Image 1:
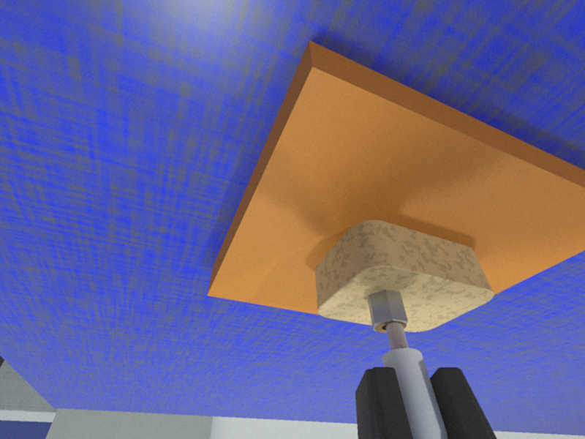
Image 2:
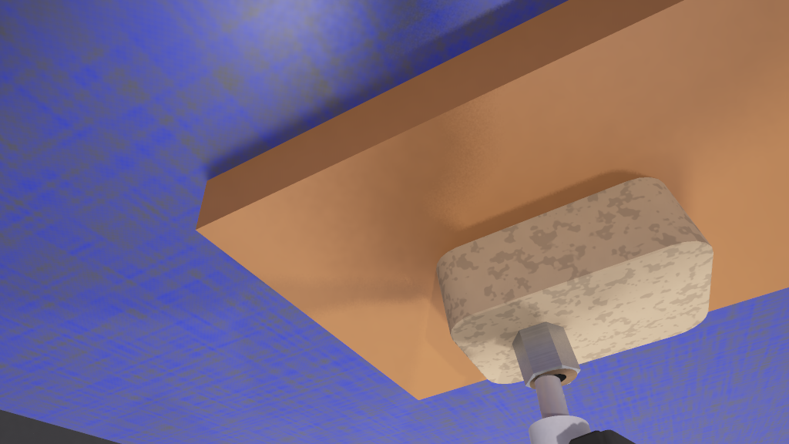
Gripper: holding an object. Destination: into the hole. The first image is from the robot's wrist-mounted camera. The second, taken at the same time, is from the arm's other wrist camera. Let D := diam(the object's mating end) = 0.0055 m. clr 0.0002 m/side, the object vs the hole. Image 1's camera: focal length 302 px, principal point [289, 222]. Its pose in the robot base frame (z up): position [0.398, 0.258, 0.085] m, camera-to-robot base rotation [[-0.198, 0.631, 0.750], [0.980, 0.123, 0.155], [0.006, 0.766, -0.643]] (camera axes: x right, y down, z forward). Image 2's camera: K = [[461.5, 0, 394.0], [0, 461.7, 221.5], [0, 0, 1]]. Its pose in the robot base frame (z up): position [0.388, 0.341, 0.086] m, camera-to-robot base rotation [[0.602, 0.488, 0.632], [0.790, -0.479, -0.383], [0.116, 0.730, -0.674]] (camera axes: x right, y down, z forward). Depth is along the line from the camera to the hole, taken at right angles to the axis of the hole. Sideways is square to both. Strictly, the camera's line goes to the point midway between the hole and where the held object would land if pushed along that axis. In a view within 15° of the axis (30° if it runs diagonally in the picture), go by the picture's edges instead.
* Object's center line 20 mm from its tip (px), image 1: [410, 388]
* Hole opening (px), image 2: [553, 379]
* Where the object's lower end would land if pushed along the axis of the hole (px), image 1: [393, 323]
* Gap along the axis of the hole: 0.5 mm
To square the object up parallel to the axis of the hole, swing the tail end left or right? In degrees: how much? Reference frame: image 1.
Left, 1.5°
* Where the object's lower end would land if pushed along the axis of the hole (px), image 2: [545, 376]
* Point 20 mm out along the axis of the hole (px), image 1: [404, 392]
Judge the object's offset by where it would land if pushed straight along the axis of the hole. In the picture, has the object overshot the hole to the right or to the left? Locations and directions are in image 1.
It has overshot to the right.
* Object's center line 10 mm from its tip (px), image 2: [557, 423]
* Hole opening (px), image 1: [390, 327]
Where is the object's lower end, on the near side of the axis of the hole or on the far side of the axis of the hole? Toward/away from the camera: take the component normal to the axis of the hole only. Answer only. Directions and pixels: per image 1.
Near side
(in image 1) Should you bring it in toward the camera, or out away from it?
Out away from it
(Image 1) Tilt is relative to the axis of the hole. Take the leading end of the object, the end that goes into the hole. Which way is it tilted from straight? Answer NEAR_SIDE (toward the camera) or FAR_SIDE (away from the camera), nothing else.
FAR_SIDE
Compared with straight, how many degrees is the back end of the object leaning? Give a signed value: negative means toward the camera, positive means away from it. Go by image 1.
-9.3°
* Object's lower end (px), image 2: [546, 378]
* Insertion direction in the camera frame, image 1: [-0.01, -0.77, 0.64]
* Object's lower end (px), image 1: [393, 324]
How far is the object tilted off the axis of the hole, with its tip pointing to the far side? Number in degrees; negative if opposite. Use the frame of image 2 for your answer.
7.6
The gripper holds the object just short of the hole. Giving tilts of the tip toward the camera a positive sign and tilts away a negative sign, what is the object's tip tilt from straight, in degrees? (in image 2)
-7.6°
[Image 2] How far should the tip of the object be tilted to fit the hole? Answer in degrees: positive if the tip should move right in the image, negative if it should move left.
-5.7°
